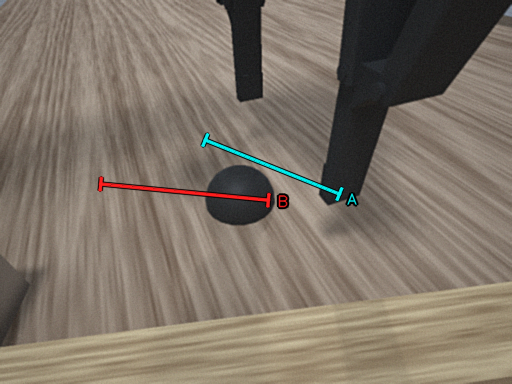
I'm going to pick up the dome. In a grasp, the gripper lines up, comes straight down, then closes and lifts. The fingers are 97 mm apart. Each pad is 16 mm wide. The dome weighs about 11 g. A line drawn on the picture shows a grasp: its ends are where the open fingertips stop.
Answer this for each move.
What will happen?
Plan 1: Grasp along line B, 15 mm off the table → It slips out of the fingers as they lift.
